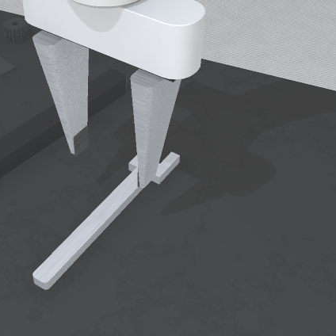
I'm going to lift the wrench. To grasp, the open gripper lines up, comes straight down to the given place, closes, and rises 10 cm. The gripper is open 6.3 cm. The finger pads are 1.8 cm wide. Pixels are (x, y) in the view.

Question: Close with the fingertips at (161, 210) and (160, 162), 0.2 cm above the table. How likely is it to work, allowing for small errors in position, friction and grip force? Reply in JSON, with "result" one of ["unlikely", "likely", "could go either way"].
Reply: {"result": "unlikely"}
